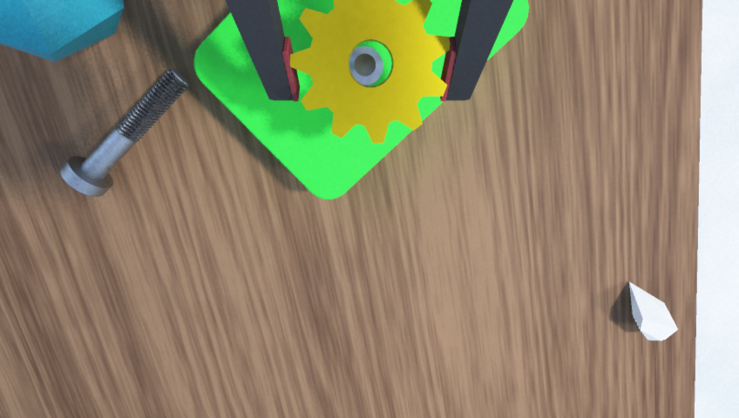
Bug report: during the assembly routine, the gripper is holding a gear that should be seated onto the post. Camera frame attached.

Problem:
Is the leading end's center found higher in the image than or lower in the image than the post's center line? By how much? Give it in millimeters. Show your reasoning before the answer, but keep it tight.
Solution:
Leading end at (370, 63), post at (365, 64)
Gap along the axis ≈ 8.1 mm
Pushed straight on, it lands at (369, 67)
Its miss has a component of 2.4 px down in the image
Scale that way ≈ 4.13 px/mm
Offset = 2.4 / 4.13 = 0.6 mm
So: Lower, 0.6 mm
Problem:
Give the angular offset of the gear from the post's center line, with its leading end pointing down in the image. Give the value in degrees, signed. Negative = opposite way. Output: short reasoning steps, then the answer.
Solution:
Leading end at (370, 63)
10 mm back along its center line: (370, 64)
If it were straight, that would be at (372, 58)
The difference has a component of 5.4 px down in the image
At about 4.98 px/mm, that's 5.4 / 4.98 = 1.1 mm
Its upper end leans asin(1.1 / 10) = 6° that way, so its leading end points up in the image
So: -6
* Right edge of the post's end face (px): (375, 65)
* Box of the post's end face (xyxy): [354, 53, 375, 76]
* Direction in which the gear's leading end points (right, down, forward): [0.00, -0.34, 0.94]
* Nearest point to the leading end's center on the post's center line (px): (365, 61)
